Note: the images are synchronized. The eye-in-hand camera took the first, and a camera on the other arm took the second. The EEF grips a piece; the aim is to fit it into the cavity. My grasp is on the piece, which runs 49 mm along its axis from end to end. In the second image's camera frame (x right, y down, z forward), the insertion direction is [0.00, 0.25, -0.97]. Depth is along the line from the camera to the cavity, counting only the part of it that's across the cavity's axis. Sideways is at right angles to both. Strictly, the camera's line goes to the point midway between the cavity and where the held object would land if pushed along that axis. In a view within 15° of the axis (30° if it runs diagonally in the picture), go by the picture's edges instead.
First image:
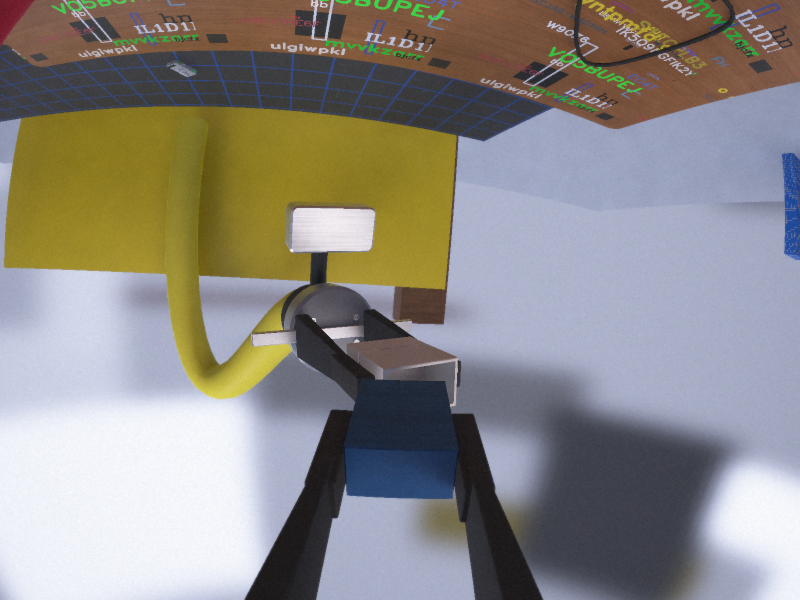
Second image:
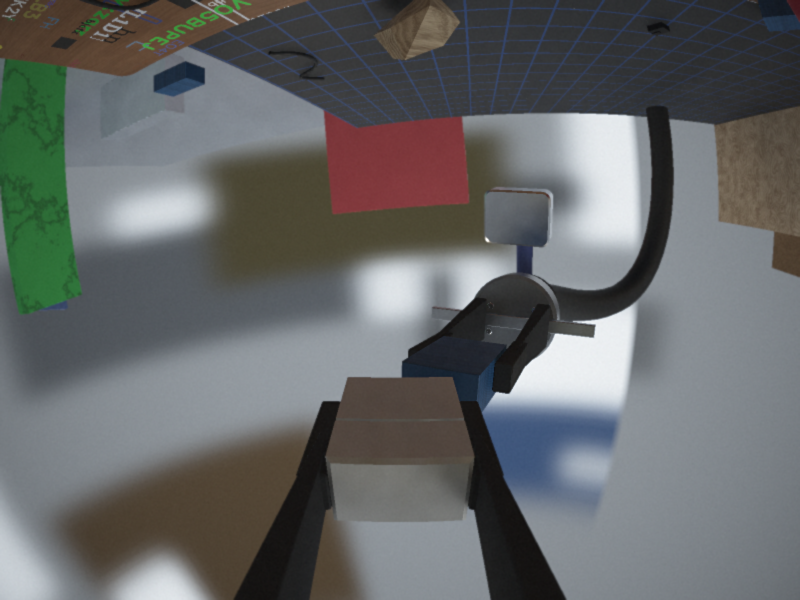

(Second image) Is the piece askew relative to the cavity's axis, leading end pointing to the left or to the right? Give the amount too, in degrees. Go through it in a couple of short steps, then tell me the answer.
Leading end at (437, 391)
30 mm back along its center line: (461, 369)
If it were straight, that would be at (432, 361)
The difference has a component of 28.5 px to the right
At about 2.1 px/mm, that's 28.5 / 2.1 = 13.6 mm
Its tail end leans asin(13.6 / 30) = 27° that way, so its leading end points to the left
=> 27 degrees left
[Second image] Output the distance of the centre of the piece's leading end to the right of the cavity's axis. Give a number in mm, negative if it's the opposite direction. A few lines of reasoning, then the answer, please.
Leading end at (437, 391), cavity at (400, 405)
Gap along the axis ≈ 10.4 mm
Pushed straight in, it lands at (440, 404)
Its miss has a component of 40.4 px to the right
Scale that way ≈ 2.64 px/mm
Offset = 40.4 / 2.64 = 15.3 mm
=> 15.3
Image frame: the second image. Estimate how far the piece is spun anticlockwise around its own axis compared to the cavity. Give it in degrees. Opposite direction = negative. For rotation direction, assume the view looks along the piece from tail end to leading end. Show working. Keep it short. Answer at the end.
Across its leading end, its midline runs from (401, 383) to (476, 398)
Matched to the cavity, that would run from (401, 383) to (476, 398)
So it's rolled about 0°
=> 0
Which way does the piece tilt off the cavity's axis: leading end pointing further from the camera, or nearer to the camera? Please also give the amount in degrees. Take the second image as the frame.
9 degrees nearer
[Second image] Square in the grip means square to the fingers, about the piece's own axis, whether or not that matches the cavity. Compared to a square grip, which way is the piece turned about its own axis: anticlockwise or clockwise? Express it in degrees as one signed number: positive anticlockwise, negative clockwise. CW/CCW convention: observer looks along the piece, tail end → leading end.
0
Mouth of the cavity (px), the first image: (422, 389)
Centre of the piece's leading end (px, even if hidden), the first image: (402, 401)
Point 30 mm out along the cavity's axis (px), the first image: (460, 412)
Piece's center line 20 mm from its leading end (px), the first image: (401, 426)
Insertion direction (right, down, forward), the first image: [-0.45, -0.12, 0.89]
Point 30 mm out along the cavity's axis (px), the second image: (400, 372)
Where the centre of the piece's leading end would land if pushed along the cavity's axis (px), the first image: (391, 393)
